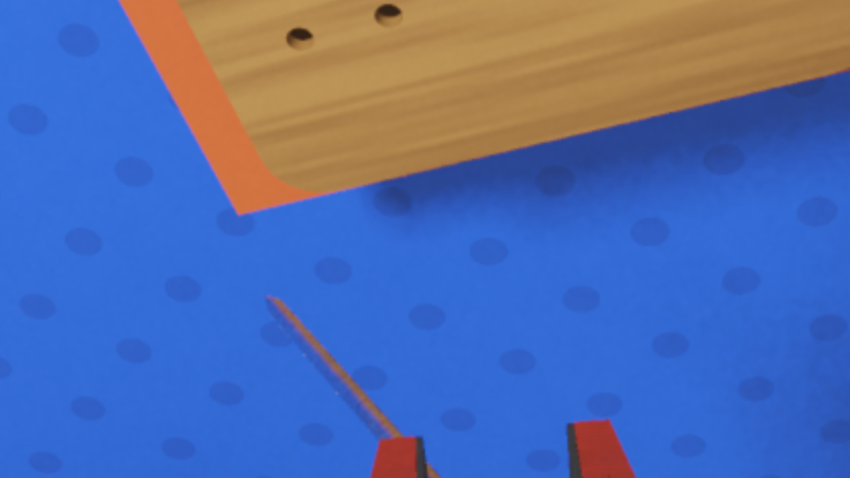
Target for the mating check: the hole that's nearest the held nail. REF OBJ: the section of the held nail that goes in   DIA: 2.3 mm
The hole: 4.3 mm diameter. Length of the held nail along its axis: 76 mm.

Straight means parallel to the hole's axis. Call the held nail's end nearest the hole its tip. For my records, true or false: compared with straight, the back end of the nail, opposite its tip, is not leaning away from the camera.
True
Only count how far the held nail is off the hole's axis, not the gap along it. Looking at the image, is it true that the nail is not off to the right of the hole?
No
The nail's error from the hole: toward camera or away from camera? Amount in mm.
Away from camera, 3 mm.
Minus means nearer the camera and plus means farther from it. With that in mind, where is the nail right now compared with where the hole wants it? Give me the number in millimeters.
+3 mm
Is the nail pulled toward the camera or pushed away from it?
pushed
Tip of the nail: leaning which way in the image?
Left
